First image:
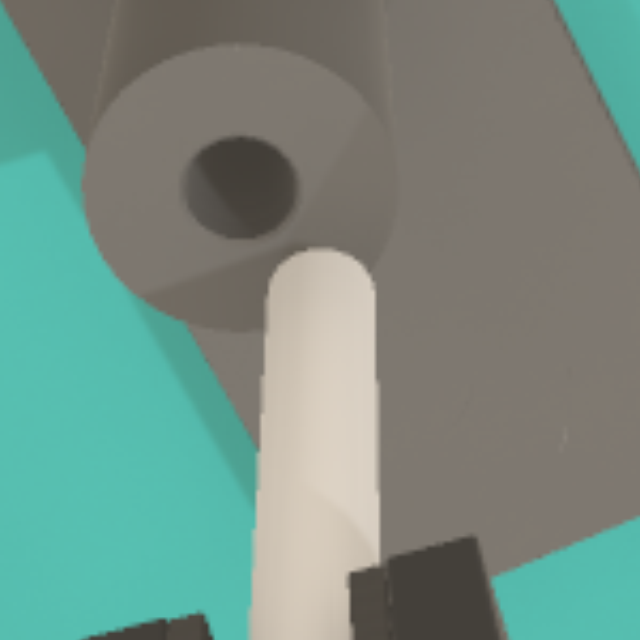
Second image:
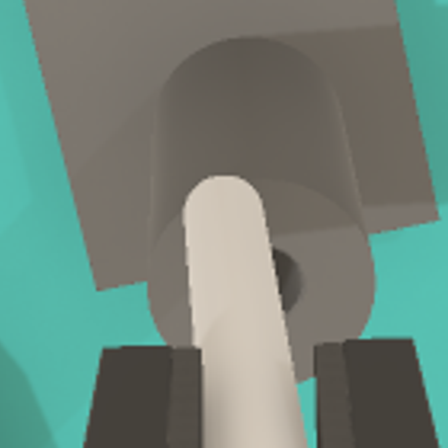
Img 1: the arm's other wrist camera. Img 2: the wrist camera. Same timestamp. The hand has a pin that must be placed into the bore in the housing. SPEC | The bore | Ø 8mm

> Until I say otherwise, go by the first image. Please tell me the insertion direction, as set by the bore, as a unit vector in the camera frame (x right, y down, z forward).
[0.02, -0.32, 0.95]
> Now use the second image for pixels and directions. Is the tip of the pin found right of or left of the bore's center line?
Left
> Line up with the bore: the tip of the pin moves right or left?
Right
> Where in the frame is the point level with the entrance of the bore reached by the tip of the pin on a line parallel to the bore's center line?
(223, 205)
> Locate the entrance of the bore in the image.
(261, 286)
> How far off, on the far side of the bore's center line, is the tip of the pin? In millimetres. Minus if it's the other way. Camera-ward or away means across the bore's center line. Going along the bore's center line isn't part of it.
-9
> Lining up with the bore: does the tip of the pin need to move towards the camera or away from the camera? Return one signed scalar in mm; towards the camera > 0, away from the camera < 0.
-9
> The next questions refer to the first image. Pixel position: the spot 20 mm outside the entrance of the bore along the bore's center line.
(232, 331)
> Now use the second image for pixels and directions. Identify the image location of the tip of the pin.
(223, 213)
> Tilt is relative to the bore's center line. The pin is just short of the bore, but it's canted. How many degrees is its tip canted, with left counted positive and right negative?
+2°
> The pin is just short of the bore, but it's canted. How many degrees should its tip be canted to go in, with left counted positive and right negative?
-2°
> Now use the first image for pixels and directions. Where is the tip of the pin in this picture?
(321, 295)
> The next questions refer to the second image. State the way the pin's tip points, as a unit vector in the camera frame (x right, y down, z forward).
[-0.05, -0.17, 0.98]
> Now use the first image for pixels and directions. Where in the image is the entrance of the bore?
(240, 191)
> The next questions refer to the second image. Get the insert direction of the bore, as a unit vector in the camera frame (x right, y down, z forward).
[-0.02, -0.23, 0.97]
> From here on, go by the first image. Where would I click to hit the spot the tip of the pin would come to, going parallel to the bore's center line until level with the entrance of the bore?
(321, 284)
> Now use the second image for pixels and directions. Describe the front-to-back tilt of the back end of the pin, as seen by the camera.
Leaning toward the camera
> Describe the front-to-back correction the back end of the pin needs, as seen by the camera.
Leaning away from the camera
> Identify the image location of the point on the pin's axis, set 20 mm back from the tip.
(235, 303)
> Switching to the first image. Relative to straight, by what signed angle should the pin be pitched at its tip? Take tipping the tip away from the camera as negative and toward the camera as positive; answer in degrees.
-3°
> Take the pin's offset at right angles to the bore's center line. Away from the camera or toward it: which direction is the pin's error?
Away from the camera.
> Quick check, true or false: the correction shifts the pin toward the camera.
True
